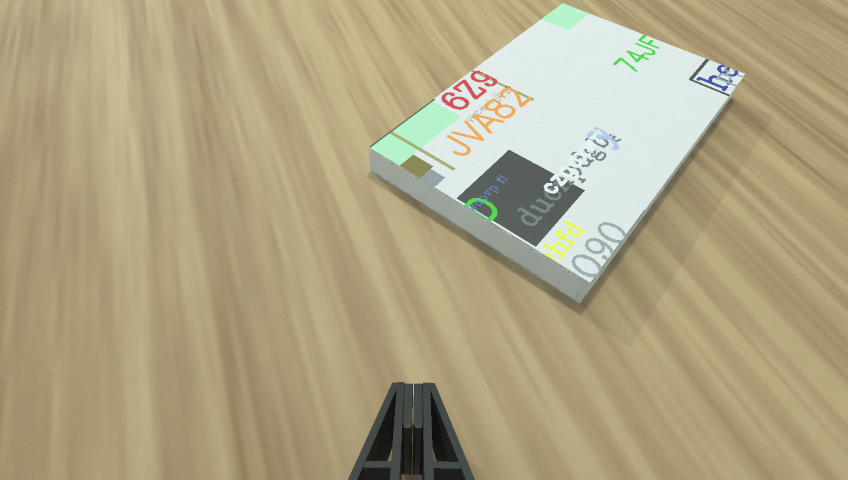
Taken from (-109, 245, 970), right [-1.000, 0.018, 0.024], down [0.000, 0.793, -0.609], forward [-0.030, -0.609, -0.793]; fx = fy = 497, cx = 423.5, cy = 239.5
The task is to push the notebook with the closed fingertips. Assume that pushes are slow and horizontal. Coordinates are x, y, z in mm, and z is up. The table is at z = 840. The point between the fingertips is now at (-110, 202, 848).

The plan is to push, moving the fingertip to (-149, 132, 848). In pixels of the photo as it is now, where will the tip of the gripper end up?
(526, 196)

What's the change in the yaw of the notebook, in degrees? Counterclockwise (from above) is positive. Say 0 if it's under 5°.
0

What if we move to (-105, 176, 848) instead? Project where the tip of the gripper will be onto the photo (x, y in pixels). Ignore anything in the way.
(391, 311)

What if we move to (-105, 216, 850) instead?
(389, 464)
